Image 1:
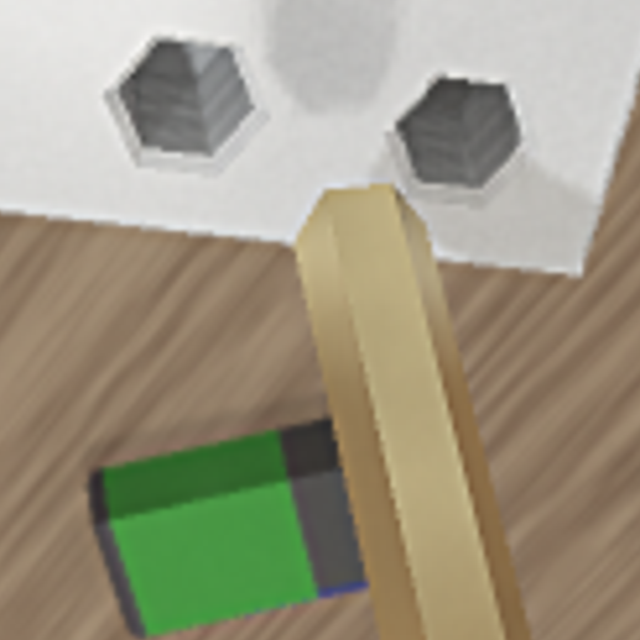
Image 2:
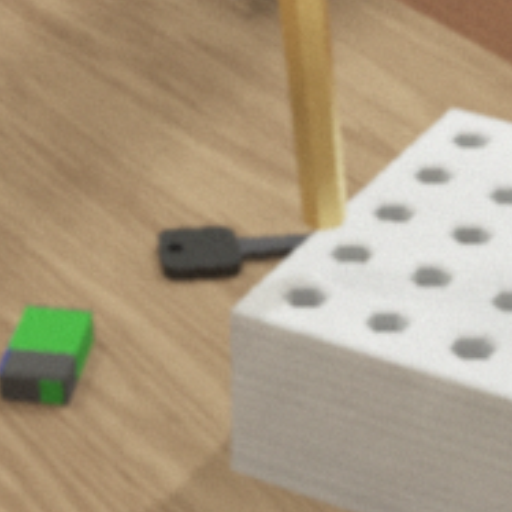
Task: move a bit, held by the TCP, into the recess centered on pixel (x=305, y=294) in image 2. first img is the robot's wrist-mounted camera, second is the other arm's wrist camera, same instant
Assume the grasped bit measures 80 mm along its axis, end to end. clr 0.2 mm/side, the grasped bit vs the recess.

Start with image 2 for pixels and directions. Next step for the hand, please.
Tilt the bit's tail end 6.9 degrees right, pivoting on its tip. Turn it 14.9 degrees clockwise, as seen from its tail end. Move the bit 3.5 mm left and 8.2 mm closer to the camera. Then guide it straight in.
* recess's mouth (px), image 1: [462, 141]
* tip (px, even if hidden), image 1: [358, 227]
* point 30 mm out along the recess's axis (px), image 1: [546, 418]
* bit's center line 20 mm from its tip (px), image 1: [411, 451]
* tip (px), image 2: [325, 222]
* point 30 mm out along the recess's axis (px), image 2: [308, 148]
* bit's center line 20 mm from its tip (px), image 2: [315, 123]
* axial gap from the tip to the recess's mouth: 10.8 mm
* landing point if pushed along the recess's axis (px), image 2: [324, 272]
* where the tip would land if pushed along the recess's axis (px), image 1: [335, 133]

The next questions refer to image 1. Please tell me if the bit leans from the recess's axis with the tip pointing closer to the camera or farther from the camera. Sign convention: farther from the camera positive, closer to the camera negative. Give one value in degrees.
-6.9

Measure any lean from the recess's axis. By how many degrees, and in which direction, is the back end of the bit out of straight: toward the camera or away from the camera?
6.9°, away from the camera
